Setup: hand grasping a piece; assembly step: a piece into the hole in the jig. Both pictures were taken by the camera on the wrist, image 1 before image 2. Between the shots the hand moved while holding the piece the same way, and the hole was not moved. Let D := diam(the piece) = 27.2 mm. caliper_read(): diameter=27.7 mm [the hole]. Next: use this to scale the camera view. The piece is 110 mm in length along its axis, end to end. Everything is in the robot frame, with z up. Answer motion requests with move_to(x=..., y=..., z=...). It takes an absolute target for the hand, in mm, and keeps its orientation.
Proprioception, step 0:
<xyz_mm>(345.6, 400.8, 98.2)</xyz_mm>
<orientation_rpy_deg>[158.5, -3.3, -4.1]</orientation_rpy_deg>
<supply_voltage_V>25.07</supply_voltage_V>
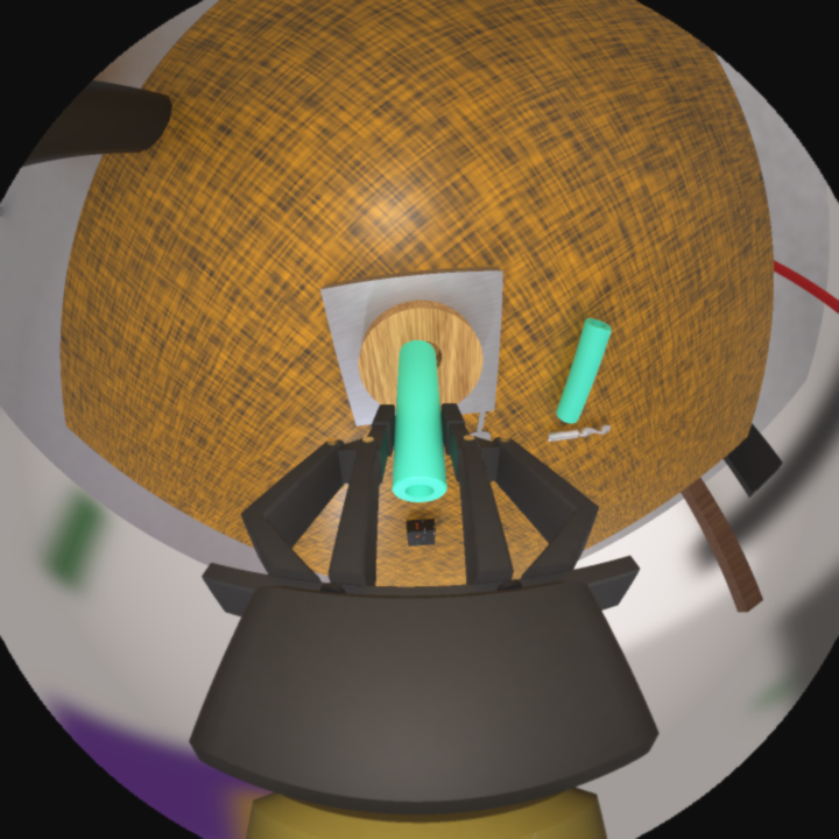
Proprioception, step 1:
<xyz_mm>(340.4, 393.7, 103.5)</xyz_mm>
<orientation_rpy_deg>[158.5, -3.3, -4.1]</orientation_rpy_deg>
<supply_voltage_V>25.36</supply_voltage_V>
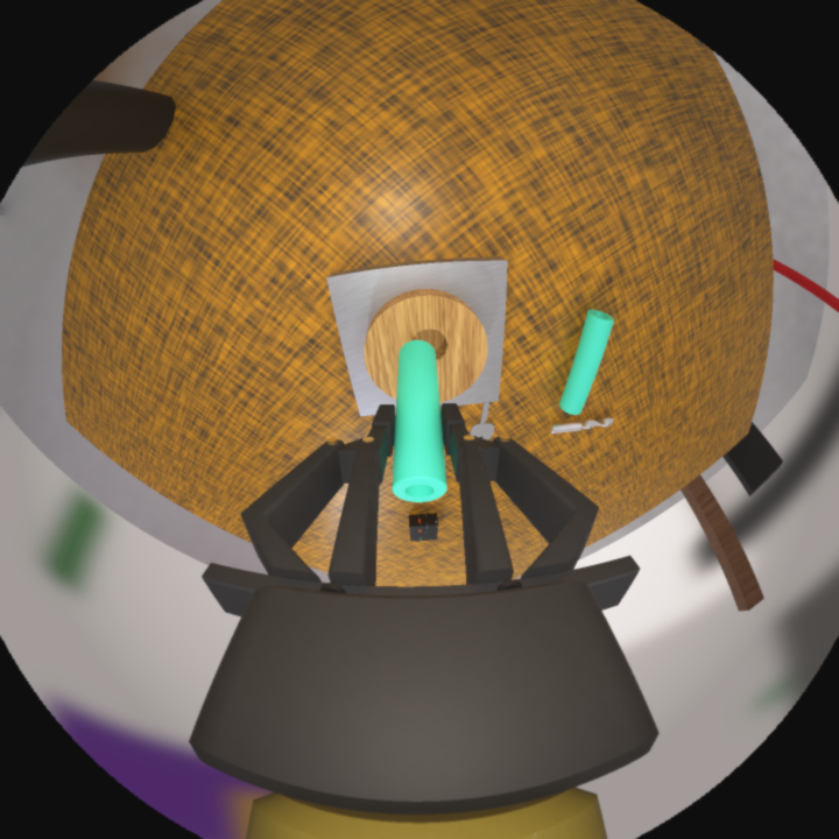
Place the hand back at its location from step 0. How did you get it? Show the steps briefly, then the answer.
Now at (340.4, 393.7, 103.5)
Move by (5.2, 7.1, -5.3)
x: 340.4 + 5.2 = 345.6
y: 393.7 + 7.1 = 400.8
z: 103.5 - 5.3 = 98.2
Answer: move_to(x=345.6, y=400.8, z=98.2)
